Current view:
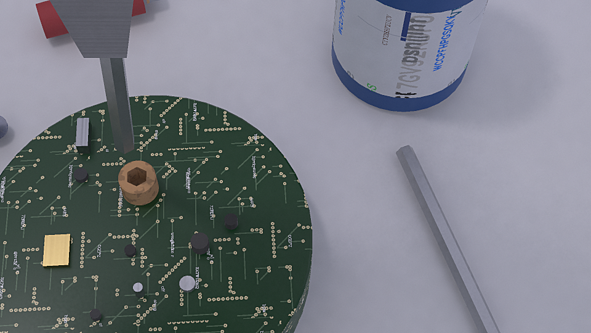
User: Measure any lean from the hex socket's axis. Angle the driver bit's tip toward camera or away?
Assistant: toward
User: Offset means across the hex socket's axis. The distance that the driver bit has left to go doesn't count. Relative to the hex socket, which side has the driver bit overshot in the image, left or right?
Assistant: Left
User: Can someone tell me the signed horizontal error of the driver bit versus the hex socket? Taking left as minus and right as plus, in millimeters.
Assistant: -0.7 mm
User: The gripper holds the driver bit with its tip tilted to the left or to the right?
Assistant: The tip is tilted to the left.
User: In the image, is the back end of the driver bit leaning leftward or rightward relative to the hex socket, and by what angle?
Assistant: Rightward, 4°
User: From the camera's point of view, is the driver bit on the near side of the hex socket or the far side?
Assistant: The far side.
